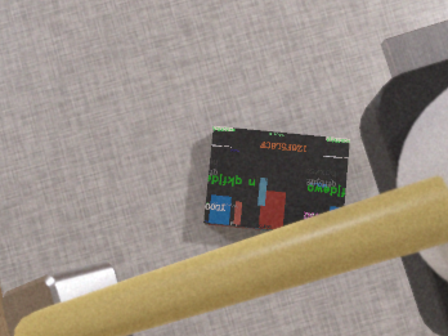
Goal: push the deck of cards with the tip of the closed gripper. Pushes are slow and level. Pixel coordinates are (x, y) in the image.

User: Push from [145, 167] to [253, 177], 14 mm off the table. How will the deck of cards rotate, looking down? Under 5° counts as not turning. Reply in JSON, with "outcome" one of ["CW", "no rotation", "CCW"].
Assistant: {"outcome": "no rotation"}
